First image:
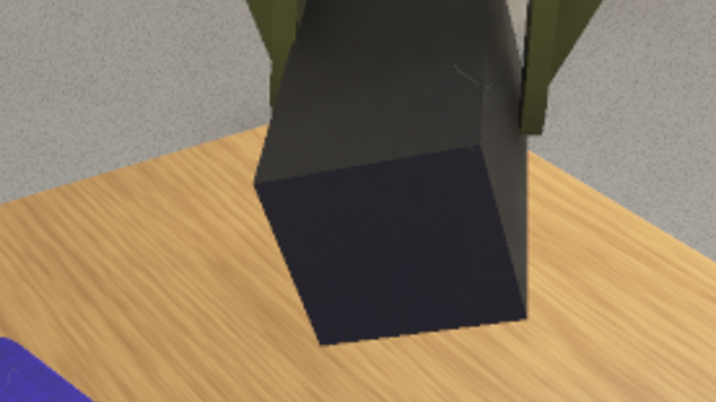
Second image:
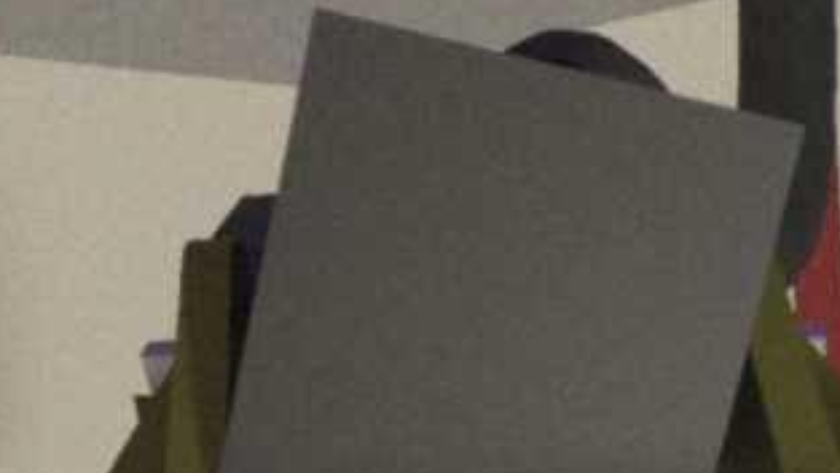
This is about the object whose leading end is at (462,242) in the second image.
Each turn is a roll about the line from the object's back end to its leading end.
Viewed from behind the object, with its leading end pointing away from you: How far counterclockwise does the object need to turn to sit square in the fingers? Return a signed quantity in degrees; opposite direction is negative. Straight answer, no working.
17

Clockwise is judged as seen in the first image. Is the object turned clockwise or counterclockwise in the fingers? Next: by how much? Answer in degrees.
17° counterclockwise

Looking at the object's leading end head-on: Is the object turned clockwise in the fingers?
no
